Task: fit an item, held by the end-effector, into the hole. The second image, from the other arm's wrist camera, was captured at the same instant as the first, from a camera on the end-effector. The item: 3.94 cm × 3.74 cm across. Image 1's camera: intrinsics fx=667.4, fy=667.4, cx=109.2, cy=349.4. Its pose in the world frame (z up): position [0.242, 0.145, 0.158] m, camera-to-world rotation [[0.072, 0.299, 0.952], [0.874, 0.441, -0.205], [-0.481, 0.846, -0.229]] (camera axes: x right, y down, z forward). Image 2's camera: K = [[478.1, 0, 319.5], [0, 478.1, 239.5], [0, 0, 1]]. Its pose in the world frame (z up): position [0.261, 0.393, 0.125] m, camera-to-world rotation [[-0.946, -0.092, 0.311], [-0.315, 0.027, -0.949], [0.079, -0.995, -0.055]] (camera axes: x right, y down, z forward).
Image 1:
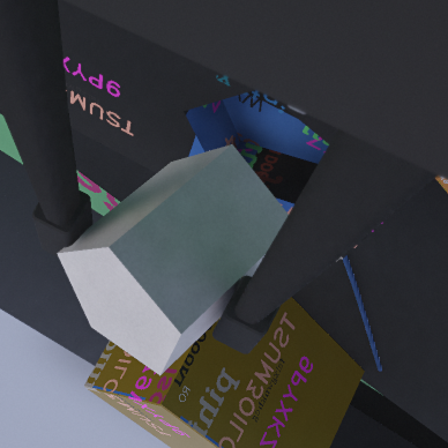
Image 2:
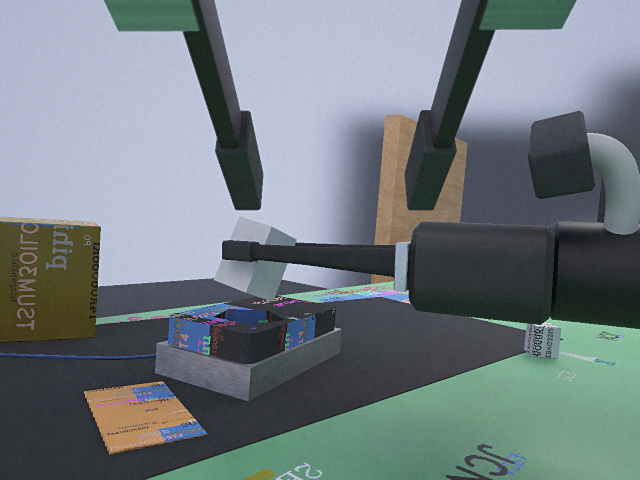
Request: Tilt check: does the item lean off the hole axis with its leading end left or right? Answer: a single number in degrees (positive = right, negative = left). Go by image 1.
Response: 16

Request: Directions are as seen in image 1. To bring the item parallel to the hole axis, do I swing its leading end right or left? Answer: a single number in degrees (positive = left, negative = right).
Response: 16

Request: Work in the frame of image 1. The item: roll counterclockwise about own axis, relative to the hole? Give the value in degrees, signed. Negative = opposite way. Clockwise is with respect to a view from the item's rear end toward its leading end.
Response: 4

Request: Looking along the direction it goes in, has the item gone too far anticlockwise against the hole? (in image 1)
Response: Yes

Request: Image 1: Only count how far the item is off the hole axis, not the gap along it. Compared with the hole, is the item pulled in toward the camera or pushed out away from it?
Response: Pushed out

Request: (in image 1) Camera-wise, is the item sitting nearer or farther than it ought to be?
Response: farther

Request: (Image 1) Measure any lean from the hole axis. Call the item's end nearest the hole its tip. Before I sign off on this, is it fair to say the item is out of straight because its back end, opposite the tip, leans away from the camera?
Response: No

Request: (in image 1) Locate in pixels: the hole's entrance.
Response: [261, 152]

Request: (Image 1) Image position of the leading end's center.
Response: [229, 210]

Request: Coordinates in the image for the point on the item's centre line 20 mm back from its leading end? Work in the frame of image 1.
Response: [179, 254]

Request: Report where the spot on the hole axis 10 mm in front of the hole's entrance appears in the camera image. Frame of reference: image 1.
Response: [244, 182]

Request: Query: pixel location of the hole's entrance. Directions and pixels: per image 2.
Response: [249, 315]

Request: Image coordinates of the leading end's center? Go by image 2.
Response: [242, 290]

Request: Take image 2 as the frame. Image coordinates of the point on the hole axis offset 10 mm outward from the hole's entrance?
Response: [250, 300]

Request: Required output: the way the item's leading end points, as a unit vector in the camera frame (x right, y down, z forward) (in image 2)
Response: [-0.35, 0.93, -0.12]

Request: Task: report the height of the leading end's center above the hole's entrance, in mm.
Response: 15.5

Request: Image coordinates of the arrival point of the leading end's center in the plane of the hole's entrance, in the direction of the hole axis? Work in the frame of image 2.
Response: [241, 314]

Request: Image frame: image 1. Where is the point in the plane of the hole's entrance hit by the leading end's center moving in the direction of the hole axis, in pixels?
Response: [255, 164]
